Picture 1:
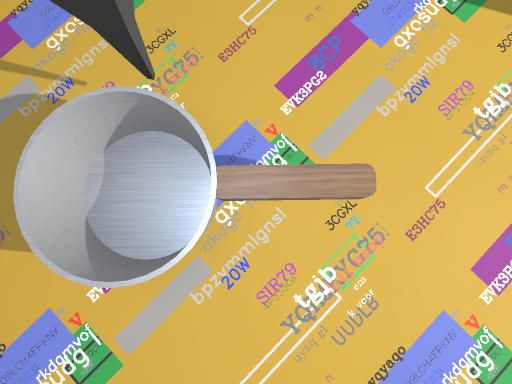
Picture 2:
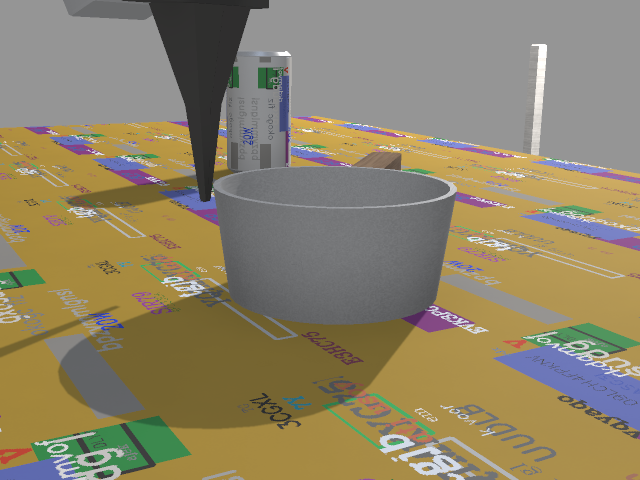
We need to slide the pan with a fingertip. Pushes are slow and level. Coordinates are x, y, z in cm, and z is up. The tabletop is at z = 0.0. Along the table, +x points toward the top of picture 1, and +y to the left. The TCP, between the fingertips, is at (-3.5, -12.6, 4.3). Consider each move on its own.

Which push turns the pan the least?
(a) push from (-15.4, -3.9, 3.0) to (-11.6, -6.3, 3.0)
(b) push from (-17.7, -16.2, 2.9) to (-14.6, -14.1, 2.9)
(b)

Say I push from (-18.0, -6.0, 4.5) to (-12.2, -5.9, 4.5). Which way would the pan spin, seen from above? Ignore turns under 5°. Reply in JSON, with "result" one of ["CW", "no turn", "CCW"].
{"result": "CW"}

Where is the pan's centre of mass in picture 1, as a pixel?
(147, 190)
